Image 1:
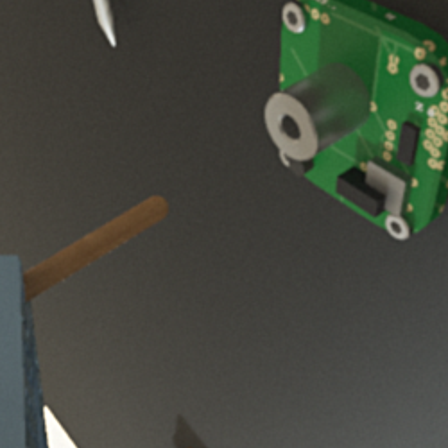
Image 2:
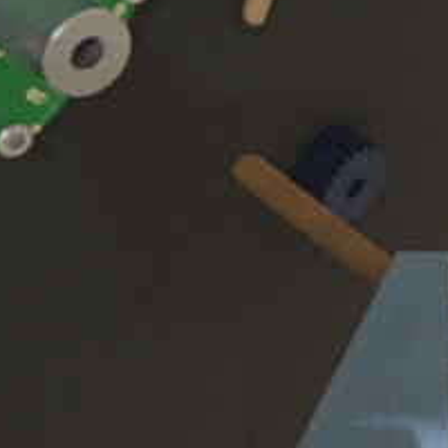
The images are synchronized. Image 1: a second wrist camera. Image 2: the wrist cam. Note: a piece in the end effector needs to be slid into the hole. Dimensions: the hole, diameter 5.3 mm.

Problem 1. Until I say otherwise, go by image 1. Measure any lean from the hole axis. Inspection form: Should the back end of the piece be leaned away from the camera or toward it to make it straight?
The back end should be leaned 3° away from the camera.
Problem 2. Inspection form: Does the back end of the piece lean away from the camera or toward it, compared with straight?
The back end leans 3° toward the camera.
